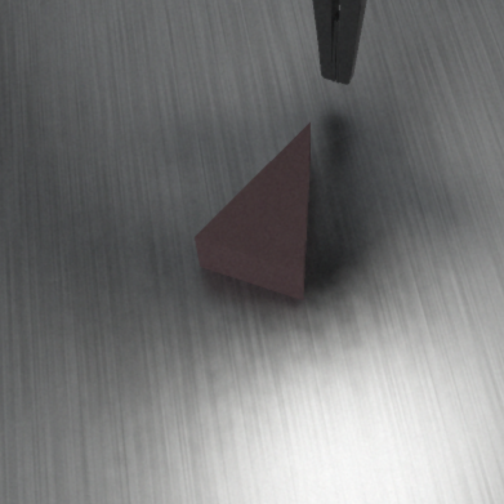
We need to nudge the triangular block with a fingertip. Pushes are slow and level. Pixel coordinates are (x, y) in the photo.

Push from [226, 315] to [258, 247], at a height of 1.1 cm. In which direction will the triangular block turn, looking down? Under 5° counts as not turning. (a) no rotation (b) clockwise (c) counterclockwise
a
